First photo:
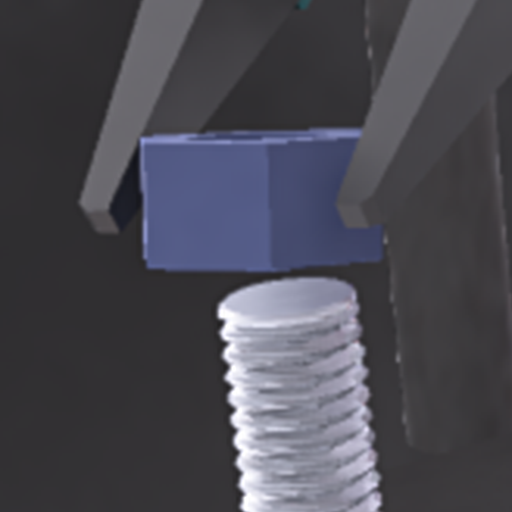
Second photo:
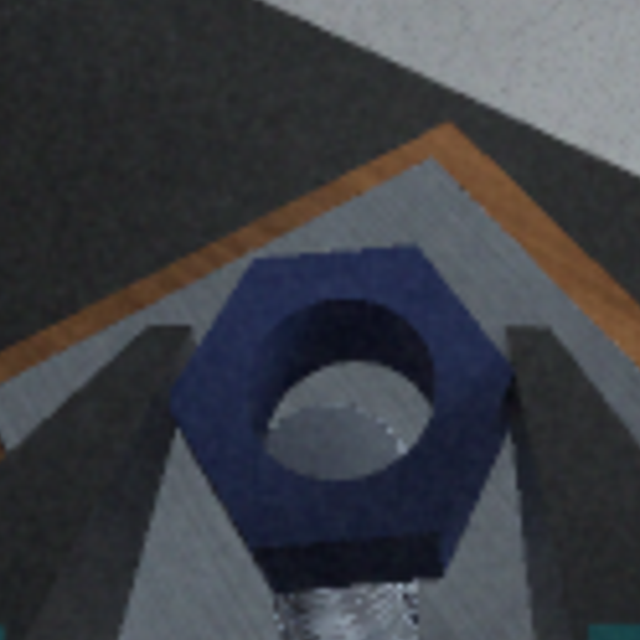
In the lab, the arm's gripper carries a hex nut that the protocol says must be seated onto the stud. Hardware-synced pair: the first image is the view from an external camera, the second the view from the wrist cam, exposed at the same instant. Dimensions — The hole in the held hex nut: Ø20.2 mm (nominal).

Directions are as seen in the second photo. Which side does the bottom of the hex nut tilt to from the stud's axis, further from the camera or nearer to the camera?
Further

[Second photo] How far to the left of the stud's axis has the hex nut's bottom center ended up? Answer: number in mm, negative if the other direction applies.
-3.3

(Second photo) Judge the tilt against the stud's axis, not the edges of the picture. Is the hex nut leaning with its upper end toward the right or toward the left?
Its upper end is leaning toward the left.

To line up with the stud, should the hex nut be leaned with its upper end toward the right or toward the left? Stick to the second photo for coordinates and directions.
Its upper end should be leaned toward the right.
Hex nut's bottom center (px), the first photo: [260, 257]
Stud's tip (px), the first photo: [287, 296]
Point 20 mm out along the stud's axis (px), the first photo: [270, 157]
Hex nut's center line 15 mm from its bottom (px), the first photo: [257, 150]
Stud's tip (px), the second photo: [327, 470]
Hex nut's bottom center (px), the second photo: [352, 443]
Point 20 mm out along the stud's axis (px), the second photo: [312, 375]
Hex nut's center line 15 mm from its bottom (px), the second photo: [341, 392]
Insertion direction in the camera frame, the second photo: [0.02, 0.73, 0.68]
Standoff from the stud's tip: 5.6 mm
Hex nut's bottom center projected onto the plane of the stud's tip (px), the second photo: [355, 468]
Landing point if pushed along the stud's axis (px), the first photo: [265, 296]

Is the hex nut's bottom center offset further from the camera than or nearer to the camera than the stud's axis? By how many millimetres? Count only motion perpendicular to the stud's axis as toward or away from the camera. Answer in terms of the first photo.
Further, 1.5 mm

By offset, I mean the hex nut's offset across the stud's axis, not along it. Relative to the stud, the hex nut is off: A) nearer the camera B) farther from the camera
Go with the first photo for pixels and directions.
B
